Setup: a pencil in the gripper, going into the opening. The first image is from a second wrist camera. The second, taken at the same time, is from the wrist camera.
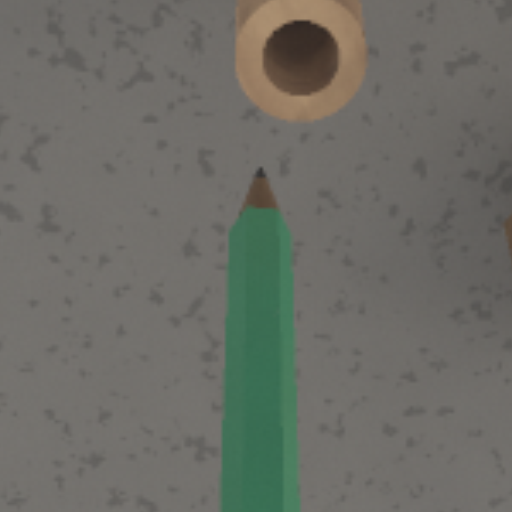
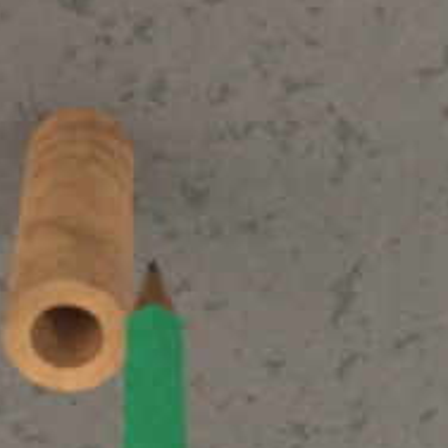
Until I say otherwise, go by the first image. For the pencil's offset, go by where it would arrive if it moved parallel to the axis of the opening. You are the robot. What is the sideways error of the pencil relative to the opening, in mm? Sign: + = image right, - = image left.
-5.3 mm

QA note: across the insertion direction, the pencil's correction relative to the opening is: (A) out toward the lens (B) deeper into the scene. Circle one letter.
A

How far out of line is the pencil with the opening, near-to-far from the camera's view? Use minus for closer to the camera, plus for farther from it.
+14.1 mm
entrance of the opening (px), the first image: (301, 58)
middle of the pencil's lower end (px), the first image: (260, 169)
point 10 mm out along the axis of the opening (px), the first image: (302, 91)
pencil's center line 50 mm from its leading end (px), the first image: (260, 382)
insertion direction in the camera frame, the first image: [0.00, -0.62, 0.78]
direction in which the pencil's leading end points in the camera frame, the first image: [0.00, -0.62, 0.78]
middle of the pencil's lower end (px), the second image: (152, 262)
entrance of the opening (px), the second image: (67, 337)
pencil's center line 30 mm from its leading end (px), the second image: (153, 391)
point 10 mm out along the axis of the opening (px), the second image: (64, 378)
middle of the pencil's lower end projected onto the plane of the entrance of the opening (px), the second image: (152, 261)
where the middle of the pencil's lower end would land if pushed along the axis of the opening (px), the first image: (260, 169)

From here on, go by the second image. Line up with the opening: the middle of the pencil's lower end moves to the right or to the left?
left

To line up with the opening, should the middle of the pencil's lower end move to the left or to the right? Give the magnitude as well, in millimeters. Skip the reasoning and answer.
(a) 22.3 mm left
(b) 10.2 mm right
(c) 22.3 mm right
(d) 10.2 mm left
d
